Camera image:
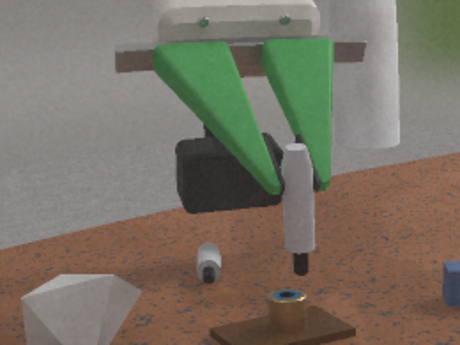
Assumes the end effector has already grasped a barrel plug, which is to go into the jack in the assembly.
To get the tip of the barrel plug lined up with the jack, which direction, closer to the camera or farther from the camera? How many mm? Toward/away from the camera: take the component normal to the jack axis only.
1.6 mm closer
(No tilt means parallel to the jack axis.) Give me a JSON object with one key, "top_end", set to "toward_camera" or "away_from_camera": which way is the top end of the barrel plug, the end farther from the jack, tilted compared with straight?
{"top_end": "toward_camera"}
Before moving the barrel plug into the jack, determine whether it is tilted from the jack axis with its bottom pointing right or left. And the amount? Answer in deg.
0.8 degrees right
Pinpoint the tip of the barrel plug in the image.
[301, 273]
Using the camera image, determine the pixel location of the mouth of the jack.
[286, 294]
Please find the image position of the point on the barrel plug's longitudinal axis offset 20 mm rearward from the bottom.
[299, 223]
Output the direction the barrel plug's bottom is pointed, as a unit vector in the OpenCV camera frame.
[0.06, 0.81, 0.58]
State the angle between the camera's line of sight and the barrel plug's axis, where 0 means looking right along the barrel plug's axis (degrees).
60.1
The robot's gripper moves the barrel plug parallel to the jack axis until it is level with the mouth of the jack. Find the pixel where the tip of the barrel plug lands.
[301, 292]
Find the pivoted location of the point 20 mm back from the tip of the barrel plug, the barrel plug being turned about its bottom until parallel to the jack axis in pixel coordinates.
[299, 218]
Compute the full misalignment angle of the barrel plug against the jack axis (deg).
12.9
